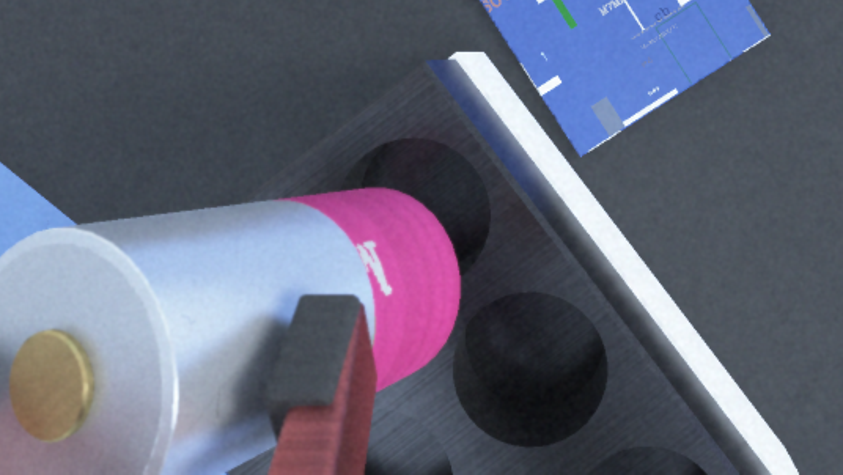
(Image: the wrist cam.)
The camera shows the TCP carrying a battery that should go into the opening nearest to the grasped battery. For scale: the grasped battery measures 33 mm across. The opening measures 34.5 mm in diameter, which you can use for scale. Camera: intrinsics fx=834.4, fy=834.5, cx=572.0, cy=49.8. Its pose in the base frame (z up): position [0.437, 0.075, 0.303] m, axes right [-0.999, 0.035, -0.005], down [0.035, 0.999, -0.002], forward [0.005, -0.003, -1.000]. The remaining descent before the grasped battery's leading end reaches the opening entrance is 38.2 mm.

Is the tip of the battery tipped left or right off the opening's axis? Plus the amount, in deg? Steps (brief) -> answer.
Tip at (378, 282)
50 mm back along its center line: (141, 356)
If it were straight, that would be at (275, 400)
The difference has a component of 146.2 px left
At about 8.45 px/mm, that's 146.2 / 8.45 = 17.3 mm
Its back end leans asin(17.3 / 50) = 20° that way, so its tip points right
Answer: right, 20°

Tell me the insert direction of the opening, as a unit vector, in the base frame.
[0.00, 0.00, -1.00]

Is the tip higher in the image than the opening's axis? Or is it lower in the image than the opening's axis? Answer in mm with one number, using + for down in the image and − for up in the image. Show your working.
Tip at (378, 282), opening at (413, 215)
Gap along the axis ≈ 38.2 mm
Pushed straight in, it lands at (418, 234)
Its miss has a component of 19.2 px down in the image
Scale that way ≈ 4.51 px/mm
Offset = 19.2 / 4.51 = 4.3 mm
Answer: 4.3

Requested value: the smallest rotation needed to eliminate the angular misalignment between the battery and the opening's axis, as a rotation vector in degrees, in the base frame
[-5, -20, 0]

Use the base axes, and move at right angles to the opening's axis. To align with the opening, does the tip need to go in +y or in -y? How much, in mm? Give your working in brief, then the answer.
Move right ≈ -1.3 mm, along [-1.00, 0.04, 0.00]
Move down in the image ≈ -4.3 mm, along [0.04, 1.00, 0.00]
y: -1.3 × 0.04 + -4.3 × 1.0 = -4.4 mm
Answer: -y, 4.4 mm

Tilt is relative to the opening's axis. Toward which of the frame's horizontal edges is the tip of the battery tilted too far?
Toward the bottom edge

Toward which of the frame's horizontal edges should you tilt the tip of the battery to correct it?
Toward the top edge

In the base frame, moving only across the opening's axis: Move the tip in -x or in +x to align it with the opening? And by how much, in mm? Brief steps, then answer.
Move right ≈ -1.3 mm, along [-1.00, 0.04, 0.00]
Move down in the image ≈ -4.3 mm, along [0.04, 1.00, 0.00]
x: -1.3 × -1.0 + -4.3 × 0.04 = 1.1 mm
Answer: +x, 1.1 mm

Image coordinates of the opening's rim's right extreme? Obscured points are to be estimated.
(490, 215)
